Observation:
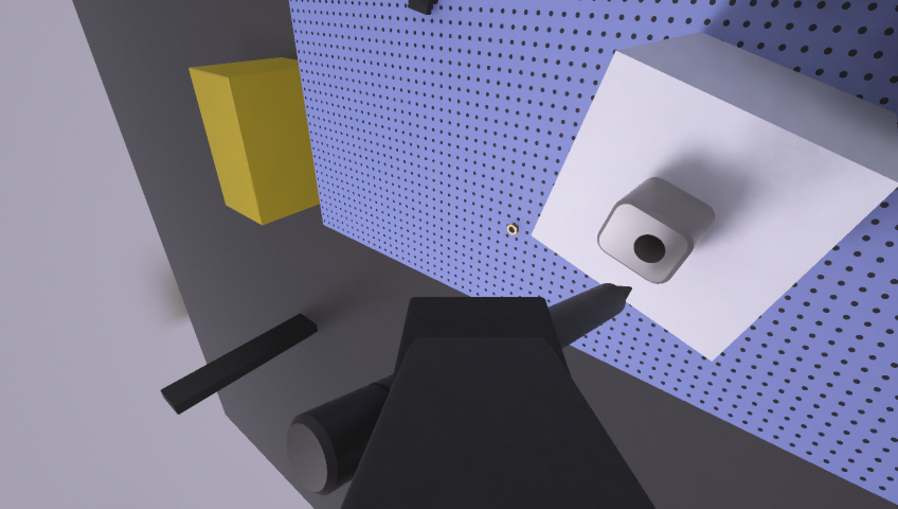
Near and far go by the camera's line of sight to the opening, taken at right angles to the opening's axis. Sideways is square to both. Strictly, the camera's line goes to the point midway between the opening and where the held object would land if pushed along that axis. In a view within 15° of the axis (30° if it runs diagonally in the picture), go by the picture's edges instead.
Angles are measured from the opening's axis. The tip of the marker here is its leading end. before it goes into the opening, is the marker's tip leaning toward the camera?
no
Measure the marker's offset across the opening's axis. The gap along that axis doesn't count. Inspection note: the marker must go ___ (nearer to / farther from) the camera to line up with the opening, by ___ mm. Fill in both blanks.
Nearer to, 12.6 mm
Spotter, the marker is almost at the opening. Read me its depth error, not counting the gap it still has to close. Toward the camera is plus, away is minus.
-12.6 mm
